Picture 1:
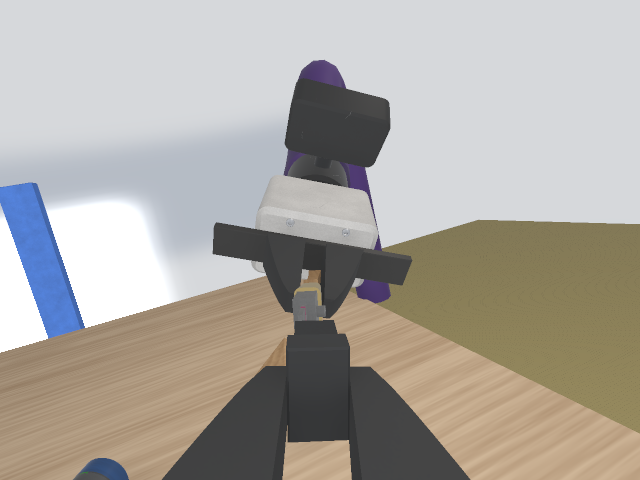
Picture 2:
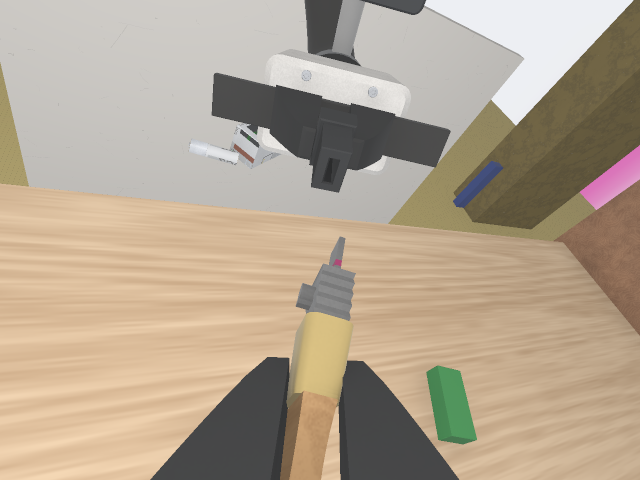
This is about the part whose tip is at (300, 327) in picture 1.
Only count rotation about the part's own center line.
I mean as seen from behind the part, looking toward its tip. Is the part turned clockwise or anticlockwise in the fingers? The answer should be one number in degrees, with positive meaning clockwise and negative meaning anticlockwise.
14

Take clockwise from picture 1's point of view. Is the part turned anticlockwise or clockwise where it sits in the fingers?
Anticlockwise
